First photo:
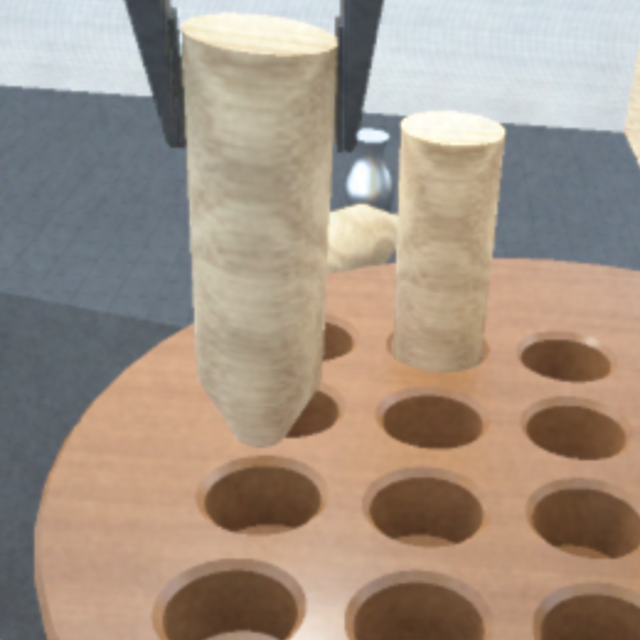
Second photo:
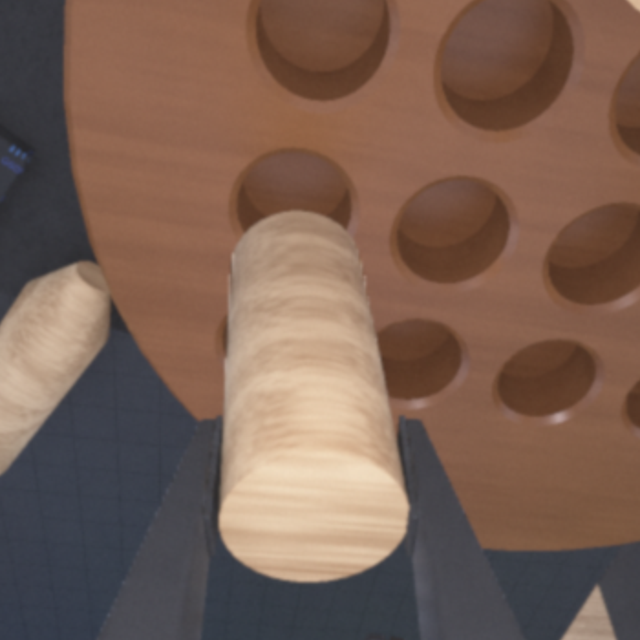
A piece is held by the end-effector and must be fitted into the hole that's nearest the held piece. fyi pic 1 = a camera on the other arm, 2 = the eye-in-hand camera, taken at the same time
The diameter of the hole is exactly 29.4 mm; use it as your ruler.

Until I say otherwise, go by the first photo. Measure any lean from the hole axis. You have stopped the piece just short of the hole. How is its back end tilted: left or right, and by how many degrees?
Right, 3.0°

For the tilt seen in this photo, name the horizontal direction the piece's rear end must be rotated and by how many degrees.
Left, 3.0°

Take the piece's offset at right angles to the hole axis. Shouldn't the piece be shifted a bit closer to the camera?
Yes
